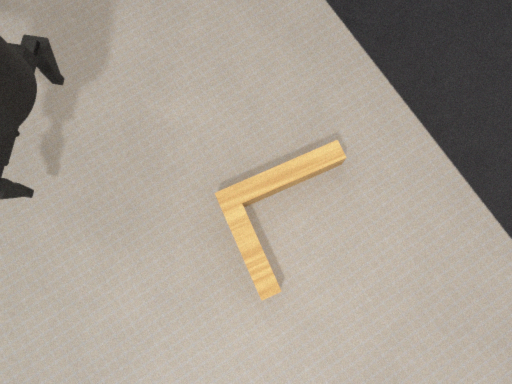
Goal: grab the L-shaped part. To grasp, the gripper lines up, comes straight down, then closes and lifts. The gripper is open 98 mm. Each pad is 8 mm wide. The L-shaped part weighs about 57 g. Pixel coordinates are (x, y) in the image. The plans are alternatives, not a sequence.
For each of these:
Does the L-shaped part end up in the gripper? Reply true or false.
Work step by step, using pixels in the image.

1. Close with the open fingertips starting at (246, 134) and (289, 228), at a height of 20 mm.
Way in: clear.
The fingers overlap it by 4 mm from their tips.
Width at the pads: 18 mm
Once gripped, the pads press on it head-on.
Weight: about 57 g
Center of mass: (269, 207), 23 mm horizontally from the middle of where it's gripped
The pads can hold that.
Answer: true

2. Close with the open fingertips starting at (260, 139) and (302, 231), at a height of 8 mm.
Way in: clear.
The fingers overlap it by 15 mm from their tips.
Width at the pads: 18 mm
Once gripped, the pads press on it head-on.
Weight: about 57 g
Center of mass: (269, 207), 29 mm horizontally from the middle of where it's gripped
The pads can hold that.
Answer: true

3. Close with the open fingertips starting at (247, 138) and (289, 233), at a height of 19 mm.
Way in: clear.
The fingers overlap it by 5 mm from their tips.
Width at the pads: 18 mm
Once gripped, the pads press on it head-on.
Weight: about 57 g
Center of mass: (269, 207), 22 mm horizontally from the middle of where it's gripped
The pads can hold that.
Answer: true

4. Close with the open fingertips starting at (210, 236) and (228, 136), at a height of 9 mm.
Way in: clear.
The fingers overlap it by 15 mm from their tips.
They only catch its edge, so the first finger pushes it aside.
Answer: false

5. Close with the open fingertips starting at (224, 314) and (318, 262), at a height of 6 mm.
Way in: clear.
The fingers overlap it by 17 mm from their tips.
Width at the pads: 19 mm
Once gripped, the pads press on it head-on.
Weight: about 57 g
Center of mass: (269, 207), 75 mm horizontally from the middle of where it's gripped
The pads can hold that.
Answer: true

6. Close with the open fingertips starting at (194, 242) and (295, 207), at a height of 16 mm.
Way in: clear.
The fingers overlap it by 8 mm from their tips.
Width at the pads: 19 mm
Once gripped, the pads press on it about 5° from head-on.
Weight: about 57 g
Center of mass: (269, 207), 33 mm horizontally from the middle of where it's gripped
The pads can hold that.
Answer: true

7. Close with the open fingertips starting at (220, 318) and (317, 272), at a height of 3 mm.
Way in: clear.
The fingers overlap it by 20 mm from their tips.
Width at the pads: 18 mm
Once gripped, the pads press on it head-on.
Weight: about 57 g
Center of mass: (269, 207), 79 mm horizontally from the middle of where it's gripped
The pads can hold that.
Answer: true
